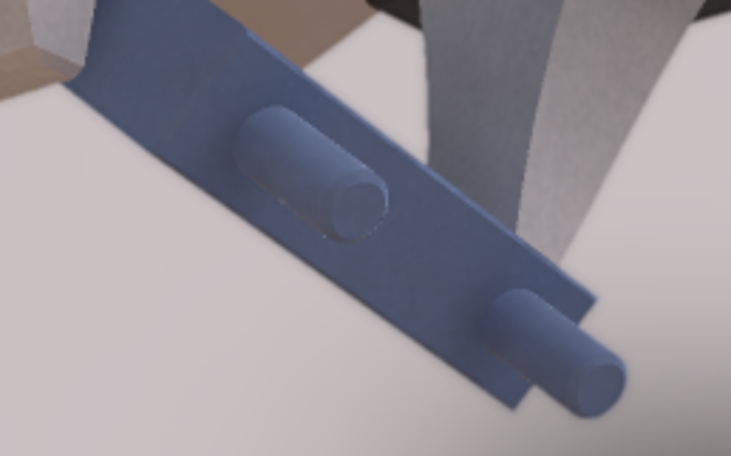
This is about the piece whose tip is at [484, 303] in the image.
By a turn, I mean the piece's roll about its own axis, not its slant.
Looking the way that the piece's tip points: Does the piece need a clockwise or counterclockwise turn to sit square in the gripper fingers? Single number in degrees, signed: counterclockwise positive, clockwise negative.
-10

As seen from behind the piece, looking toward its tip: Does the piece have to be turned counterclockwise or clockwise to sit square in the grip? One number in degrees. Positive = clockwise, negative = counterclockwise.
10

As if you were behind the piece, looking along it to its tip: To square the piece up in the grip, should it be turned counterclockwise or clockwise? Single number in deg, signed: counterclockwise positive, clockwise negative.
-10

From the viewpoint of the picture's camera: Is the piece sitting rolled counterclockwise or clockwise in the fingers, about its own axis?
Clockwise
